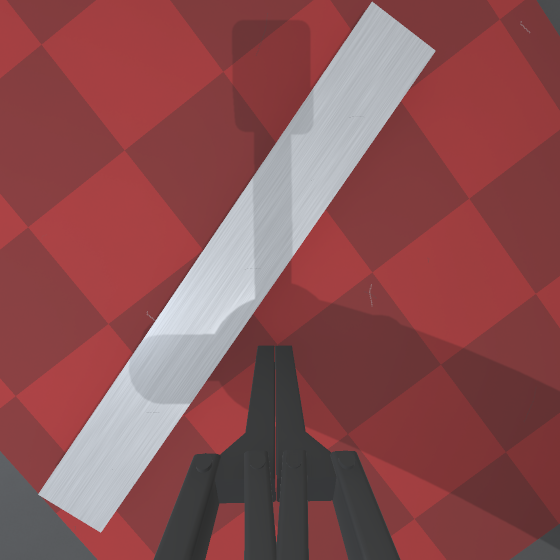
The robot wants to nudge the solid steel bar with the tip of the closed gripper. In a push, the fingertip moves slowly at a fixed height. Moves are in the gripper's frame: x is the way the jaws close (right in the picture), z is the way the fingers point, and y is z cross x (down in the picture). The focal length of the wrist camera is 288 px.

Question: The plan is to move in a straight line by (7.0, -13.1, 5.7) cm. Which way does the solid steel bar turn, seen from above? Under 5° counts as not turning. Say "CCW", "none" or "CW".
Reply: none
